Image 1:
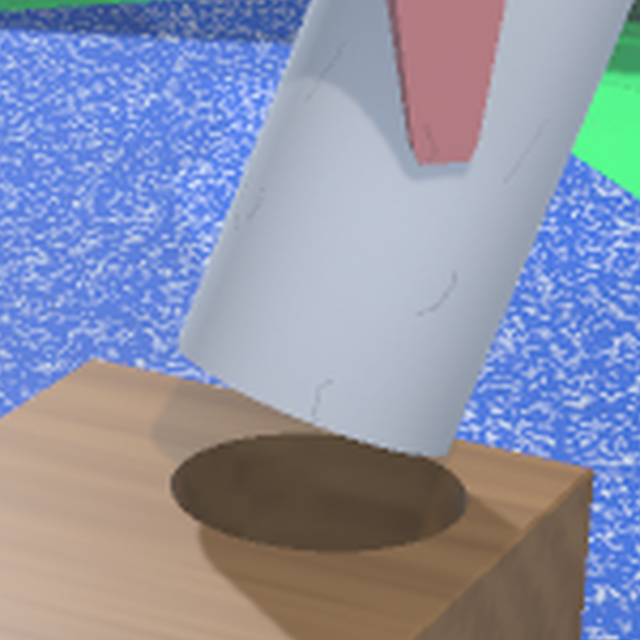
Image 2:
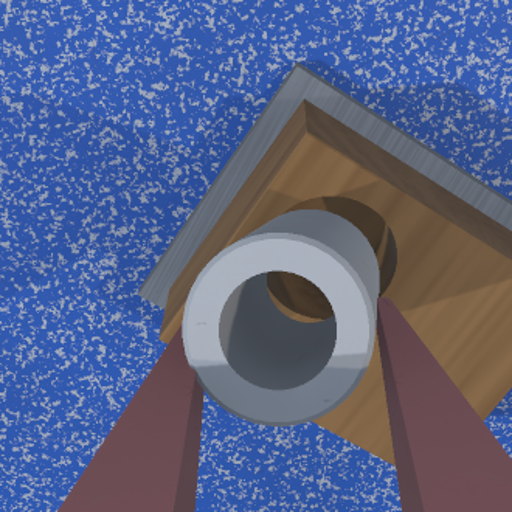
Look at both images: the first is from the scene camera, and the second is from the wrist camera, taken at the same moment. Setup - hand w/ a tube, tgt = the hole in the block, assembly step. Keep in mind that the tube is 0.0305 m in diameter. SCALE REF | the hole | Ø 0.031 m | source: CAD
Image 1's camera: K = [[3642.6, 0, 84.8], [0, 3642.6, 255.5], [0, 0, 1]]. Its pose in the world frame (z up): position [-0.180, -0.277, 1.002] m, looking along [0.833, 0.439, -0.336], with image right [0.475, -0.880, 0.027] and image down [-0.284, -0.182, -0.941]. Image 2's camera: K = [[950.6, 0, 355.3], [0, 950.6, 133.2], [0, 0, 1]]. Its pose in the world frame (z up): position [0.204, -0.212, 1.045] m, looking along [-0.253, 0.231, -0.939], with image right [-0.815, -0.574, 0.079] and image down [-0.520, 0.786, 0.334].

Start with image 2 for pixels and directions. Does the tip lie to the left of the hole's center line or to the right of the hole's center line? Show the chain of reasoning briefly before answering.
Tip at [309, 279], hole at [329, 259]
Gap along the axis ≈ 8.8 mm
Pushed straight in, it lands at [308, 260]
Its miss has a component of 21.2 px left
Scale that way ≈ 4.44 px/mm
Offset = 21.2 / 4.44 = 4.8 mm
Answer: left
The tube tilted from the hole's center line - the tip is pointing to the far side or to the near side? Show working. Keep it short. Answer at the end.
Tip at [309, 279]
50 mm back along its center line: [282, 322]
If it were straight, that would be at [319, 422]
The difference has a component of 91.7 px to the near side
At about 5.18 px/mm, that's 91.7 / 5.18 = 17.7 mm
Its rear end leans asin(17.7 / 50) = 21° that way, so its tip points to the far side
Answer: far side
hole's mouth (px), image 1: [318, 490]
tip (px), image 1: [312, 395]
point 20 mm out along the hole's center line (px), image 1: [328, 310]
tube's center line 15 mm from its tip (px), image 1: [366, 262]
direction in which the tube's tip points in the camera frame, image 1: [-0.36, 0.92, 0.17]
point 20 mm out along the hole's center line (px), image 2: [334, 303]
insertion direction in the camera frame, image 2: [-0.08, -0.33, 0.94]
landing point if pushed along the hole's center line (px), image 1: [308, 472]
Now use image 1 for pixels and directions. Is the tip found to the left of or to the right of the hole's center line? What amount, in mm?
left, 1.1 mm
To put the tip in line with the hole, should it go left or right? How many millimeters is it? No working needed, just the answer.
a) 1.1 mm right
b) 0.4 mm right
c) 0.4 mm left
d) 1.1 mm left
a
